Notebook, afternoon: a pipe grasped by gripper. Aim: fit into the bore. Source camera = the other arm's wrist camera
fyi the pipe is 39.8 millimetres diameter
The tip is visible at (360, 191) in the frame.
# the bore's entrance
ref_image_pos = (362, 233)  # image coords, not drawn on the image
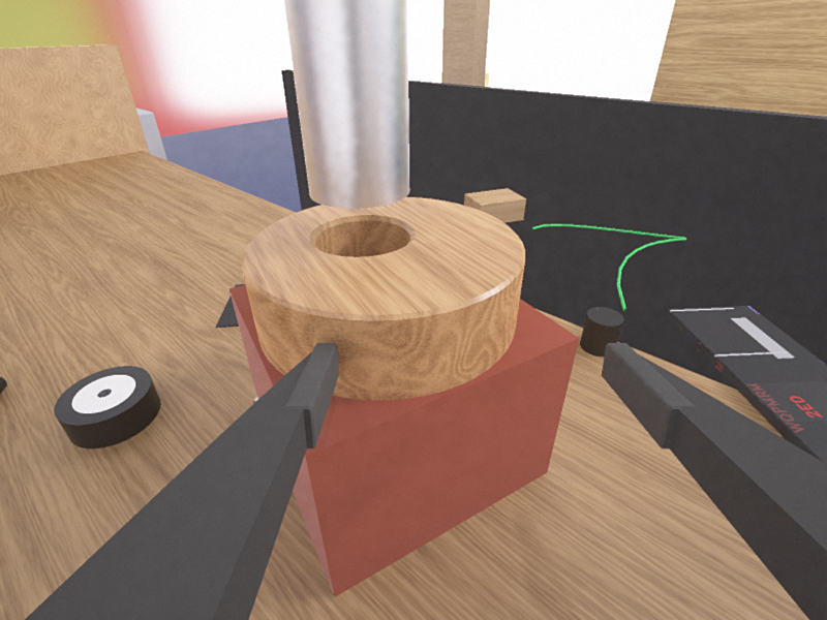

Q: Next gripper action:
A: It's lined up and straight, so push it straight in.
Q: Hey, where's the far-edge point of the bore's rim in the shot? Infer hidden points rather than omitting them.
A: (361, 216)
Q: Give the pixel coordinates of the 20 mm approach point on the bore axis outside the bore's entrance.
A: (359, 187)
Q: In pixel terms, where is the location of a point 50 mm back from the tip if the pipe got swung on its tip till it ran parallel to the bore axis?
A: (349, 47)
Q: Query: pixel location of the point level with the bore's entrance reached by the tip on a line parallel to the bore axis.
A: (363, 233)
